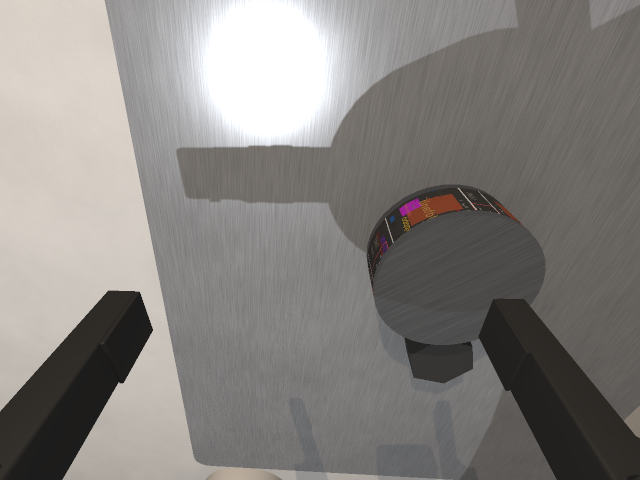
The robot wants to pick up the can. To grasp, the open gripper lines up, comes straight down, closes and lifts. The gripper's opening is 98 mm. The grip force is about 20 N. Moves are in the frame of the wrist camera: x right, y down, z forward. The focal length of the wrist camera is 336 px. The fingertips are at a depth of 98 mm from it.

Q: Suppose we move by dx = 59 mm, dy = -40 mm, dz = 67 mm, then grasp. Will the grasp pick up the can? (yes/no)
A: no

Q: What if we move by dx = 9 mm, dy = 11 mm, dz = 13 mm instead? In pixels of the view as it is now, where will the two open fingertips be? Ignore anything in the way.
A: [195, 335] and [493, 341]

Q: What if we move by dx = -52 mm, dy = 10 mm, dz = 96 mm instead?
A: [141, 292] and [312, 296]

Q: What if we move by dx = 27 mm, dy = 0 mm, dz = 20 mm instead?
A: [254, 300] and [535, 306]

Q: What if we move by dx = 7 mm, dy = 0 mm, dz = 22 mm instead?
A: [199, 298] and [474, 303]

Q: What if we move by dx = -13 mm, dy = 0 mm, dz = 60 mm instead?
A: [186, 284] and [395, 288]

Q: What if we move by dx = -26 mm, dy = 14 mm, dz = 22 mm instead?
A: [105, 337] and [380, 343]

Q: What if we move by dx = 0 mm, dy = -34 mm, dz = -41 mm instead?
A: [21, 159] and [604, 173]
